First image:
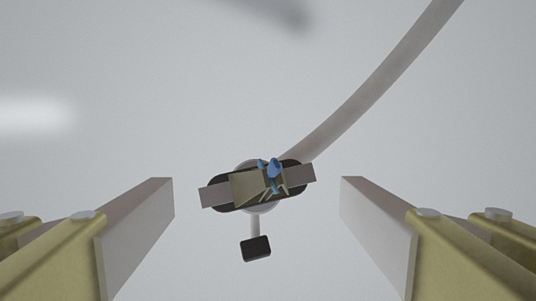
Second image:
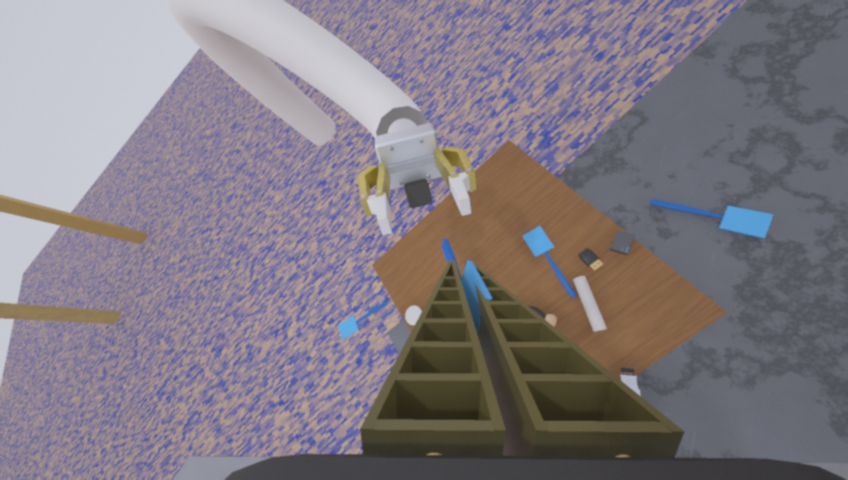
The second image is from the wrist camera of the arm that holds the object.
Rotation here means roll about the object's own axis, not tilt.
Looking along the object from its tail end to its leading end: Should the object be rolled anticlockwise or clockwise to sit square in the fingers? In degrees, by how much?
Anticlockwise, 16°
